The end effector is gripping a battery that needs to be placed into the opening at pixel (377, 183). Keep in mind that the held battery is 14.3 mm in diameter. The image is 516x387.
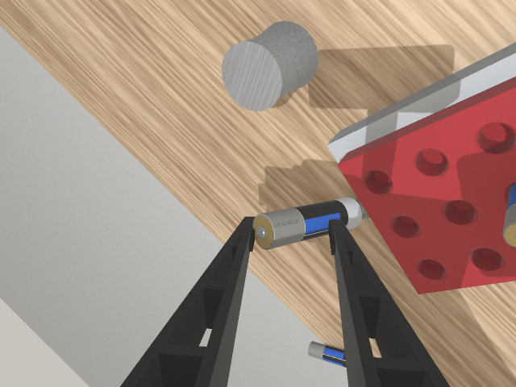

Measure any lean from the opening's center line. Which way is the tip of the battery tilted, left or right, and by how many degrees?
Right, 28 degrees
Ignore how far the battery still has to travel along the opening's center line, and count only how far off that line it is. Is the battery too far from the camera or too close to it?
Too close to the camera, by 16 mm.
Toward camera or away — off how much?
16 mm toward the camera.
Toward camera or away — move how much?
16 mm away from the camera.
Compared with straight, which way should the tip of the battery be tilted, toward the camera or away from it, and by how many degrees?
Toward the camera, 6°
